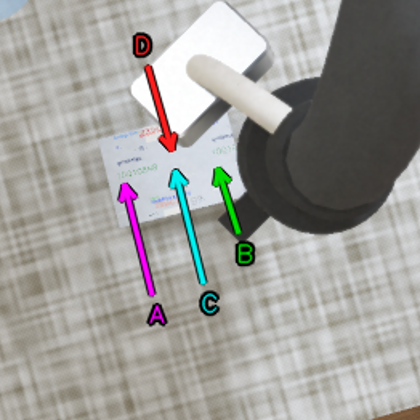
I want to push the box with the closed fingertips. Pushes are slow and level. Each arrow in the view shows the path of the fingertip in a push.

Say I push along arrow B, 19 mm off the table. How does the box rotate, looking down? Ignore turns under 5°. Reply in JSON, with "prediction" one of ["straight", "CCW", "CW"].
{"prediction": "CCW"}

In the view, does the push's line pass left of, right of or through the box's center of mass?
Right of it

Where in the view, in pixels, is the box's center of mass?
(174, 168)

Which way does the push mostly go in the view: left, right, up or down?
up
